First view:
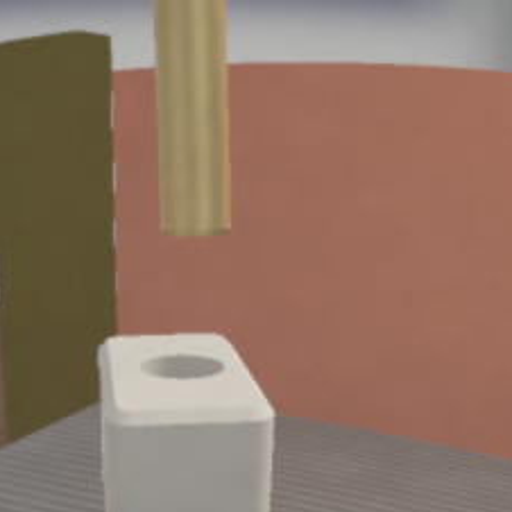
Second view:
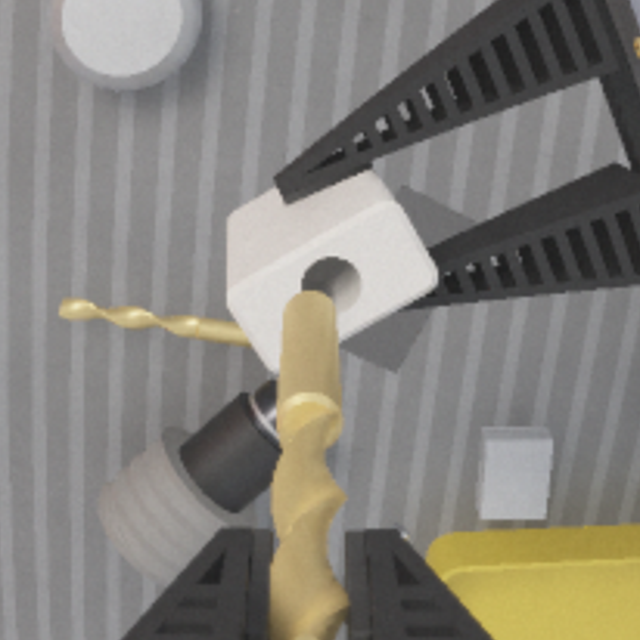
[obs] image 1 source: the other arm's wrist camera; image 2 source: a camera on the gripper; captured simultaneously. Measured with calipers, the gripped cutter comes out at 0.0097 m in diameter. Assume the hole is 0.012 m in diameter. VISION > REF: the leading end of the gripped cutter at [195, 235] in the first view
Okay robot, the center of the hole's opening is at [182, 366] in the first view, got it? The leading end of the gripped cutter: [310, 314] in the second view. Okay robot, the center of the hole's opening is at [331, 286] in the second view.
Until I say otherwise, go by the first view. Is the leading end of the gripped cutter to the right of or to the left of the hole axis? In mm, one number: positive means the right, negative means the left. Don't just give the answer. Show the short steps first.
Leading end at [195, 235], hole at [182, 366]
Gap along the axis ≈ 18.1 mm
Pushed straight in, it lands at [194, 356]
Its miss has a component of 12.7 px to the right
Scale that way ≈ 7.0 px/mm
Offset = 12.7 / 7.0 = 1.8 mm
Answer: 1.8
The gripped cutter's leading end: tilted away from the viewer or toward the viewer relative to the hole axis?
Toward
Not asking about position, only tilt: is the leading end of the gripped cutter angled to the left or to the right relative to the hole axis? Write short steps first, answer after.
Leading end at [195, 235]
30 mm back along its center line: [190, 28]
If it were straight, that would be at [196, 25]
The difference has a component of 6.6 px to the left
At about 7.49 px/mm, that's 6.6 / 7.49 = 0.9 mm
Its tail end leans asin(0.9 / 30) = 2° that way, so its leading end points to the right
Answer: Right
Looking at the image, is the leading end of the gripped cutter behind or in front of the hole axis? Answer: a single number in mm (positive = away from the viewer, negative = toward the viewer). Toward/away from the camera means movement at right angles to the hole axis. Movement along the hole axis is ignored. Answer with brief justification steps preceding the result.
The first view: leading end at [195, 235], hole at [182, 366]
The second view: leading end at [310, 314], hole at [331, 286]
Let g be the gap along the axis, d the offset away from the first view's camera, and s the offset to the right in the first view
s ≈ 1.8 mm
In the first view it looks 18.7 mm out along the axis: 0.96 g + 0.28 d = 18.7
In the second view it looks -5.2 mm across the axis (right is positive): -0.99 d - 0.11 s = -5.2
Solving: g = 18.0 mm, d = 5.1 mm
Answer: 5.1
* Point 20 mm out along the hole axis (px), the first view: [182, 226]
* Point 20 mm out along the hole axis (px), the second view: [340, 314]
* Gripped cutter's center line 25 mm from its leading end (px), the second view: [309, 366]
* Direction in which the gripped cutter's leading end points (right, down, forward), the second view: [-0.02, -0.55, 0.84]
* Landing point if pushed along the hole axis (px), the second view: [304, 288]
